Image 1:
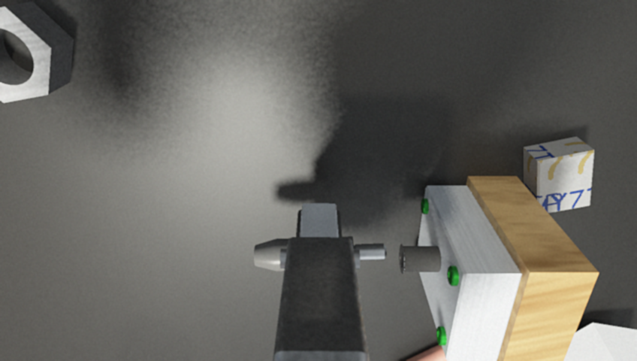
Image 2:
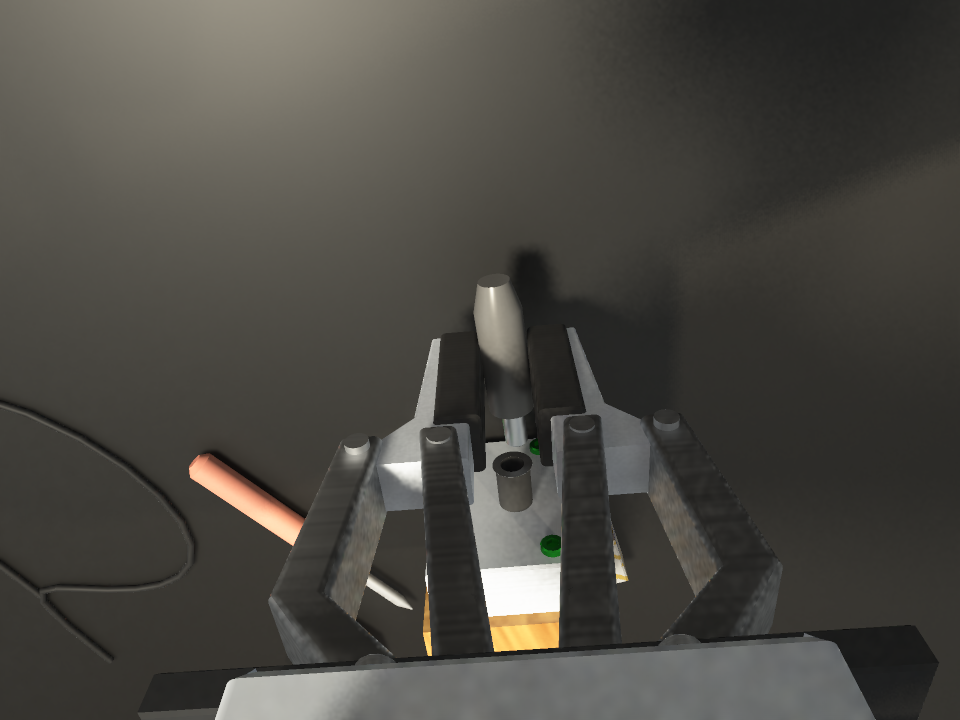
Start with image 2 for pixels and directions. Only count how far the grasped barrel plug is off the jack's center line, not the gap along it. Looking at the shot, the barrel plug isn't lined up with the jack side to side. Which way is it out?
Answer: Right
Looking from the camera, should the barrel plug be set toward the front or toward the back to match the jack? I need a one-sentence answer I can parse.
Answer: It should be set toward the front.
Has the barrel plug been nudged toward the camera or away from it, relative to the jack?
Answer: Away from it
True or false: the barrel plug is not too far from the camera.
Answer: False
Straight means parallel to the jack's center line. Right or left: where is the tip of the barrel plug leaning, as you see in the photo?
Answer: right
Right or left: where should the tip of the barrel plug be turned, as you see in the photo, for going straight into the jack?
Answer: left
